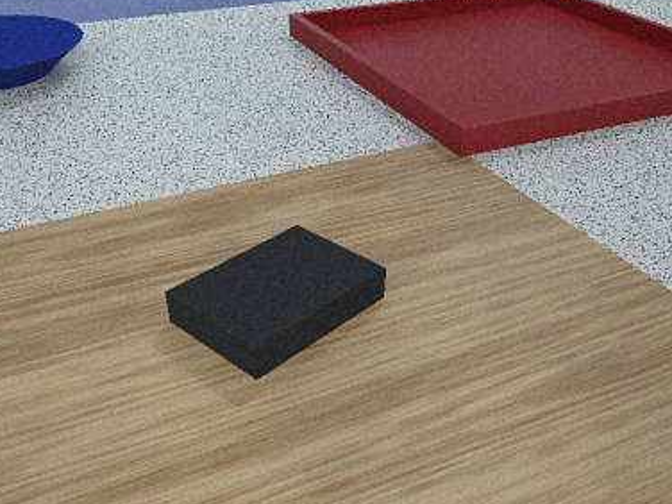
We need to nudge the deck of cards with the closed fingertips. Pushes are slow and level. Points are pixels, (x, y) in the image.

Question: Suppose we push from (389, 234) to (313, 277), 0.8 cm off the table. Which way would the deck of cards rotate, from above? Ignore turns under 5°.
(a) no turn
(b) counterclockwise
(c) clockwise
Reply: a
